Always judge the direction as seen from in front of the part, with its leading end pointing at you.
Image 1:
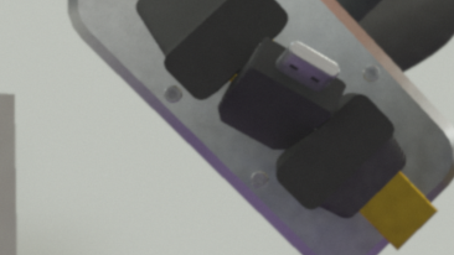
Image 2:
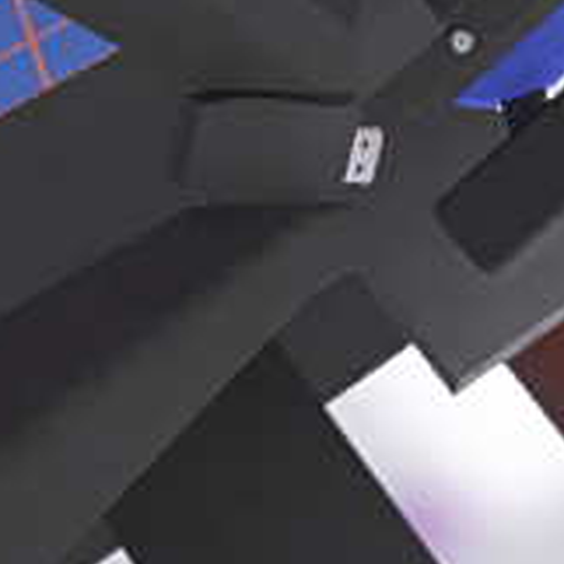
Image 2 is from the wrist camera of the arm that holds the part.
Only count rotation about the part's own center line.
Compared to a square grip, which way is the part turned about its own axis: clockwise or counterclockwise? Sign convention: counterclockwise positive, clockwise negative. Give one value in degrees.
+17
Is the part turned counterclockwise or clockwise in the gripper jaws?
counterclockwise
